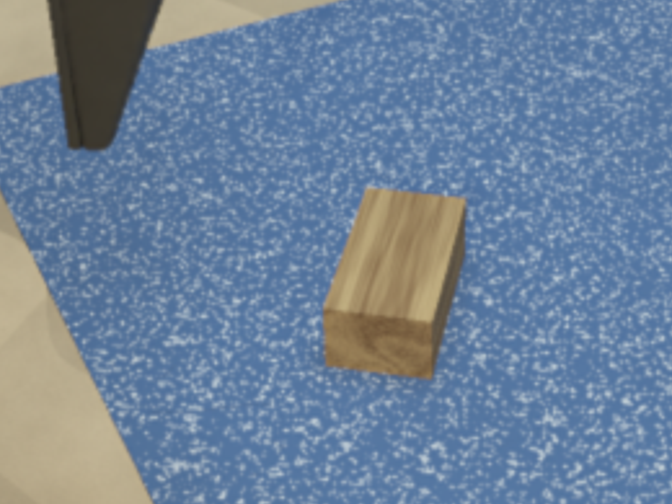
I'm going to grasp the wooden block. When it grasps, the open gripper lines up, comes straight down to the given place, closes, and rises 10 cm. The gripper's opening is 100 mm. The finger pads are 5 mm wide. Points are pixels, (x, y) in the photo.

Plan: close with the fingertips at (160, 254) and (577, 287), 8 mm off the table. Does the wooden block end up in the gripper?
Yes.
